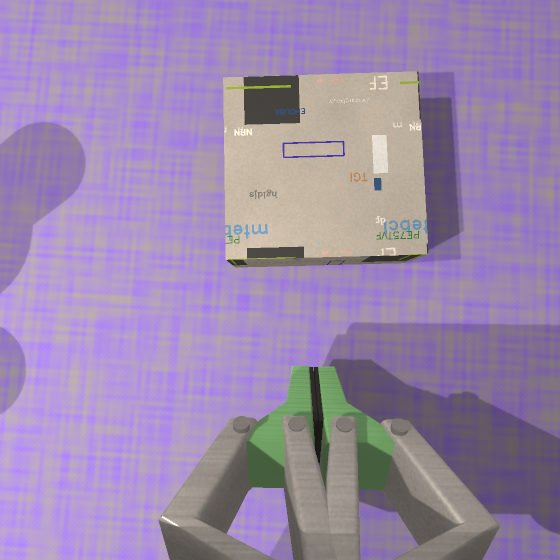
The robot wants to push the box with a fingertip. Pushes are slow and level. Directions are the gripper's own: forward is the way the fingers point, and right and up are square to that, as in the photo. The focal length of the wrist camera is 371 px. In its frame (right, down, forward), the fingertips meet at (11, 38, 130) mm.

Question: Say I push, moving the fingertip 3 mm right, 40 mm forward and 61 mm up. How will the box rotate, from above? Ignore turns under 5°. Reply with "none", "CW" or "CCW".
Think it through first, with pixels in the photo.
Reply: The push goes from (312, 388) to (320, 184).
In the photo, it goes mostly up.
The center of mass is at (320, 176).
The push's line passes through the center of mass.
Pushing up, through the center of mass, slides it with almost no turn.
Answer: none
